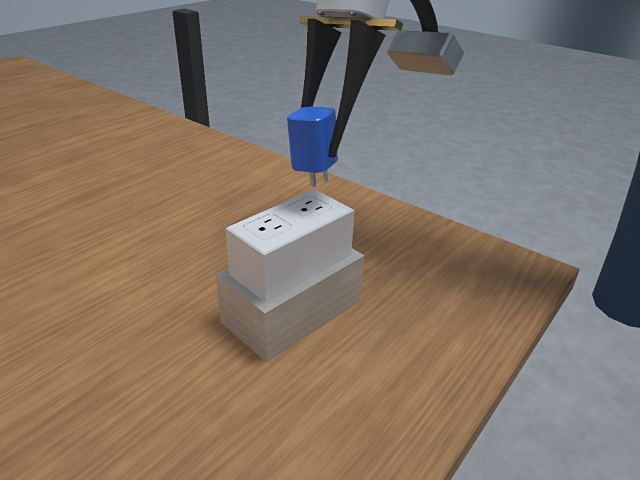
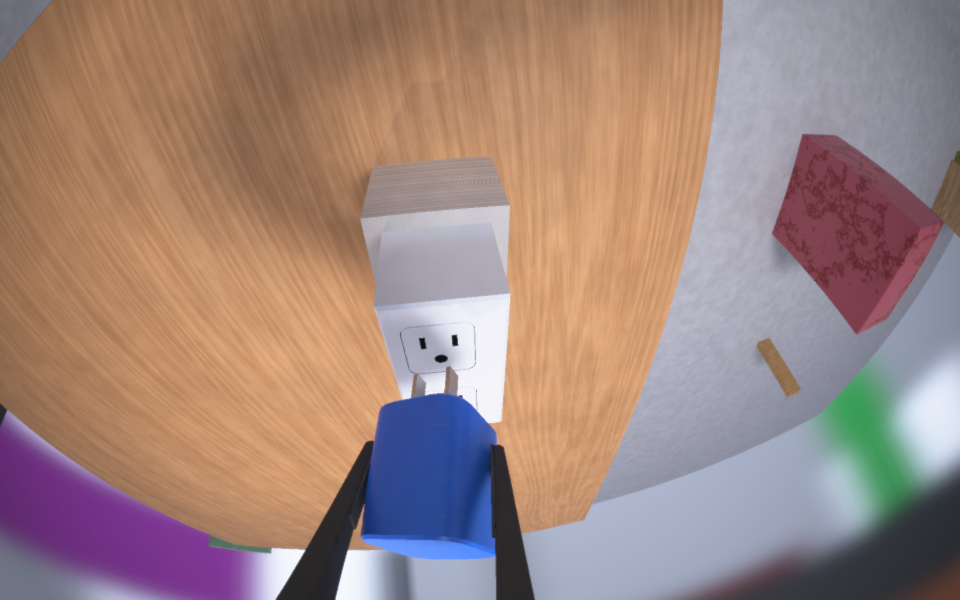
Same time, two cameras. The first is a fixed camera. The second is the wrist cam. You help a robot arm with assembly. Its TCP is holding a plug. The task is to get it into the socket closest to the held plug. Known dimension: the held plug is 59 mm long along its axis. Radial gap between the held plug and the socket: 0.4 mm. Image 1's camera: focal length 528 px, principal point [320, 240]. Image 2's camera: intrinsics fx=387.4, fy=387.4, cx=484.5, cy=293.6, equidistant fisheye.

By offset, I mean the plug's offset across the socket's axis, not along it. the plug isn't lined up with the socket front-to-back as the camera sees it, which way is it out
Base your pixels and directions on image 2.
forward, toward the camera
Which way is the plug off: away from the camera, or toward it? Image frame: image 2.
toward
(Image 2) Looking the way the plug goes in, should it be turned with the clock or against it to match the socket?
With it
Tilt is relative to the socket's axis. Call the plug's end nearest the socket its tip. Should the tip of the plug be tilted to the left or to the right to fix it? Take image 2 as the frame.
The tip should be tilted to the left.
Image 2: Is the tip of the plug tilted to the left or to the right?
The tip is tilted to the right.
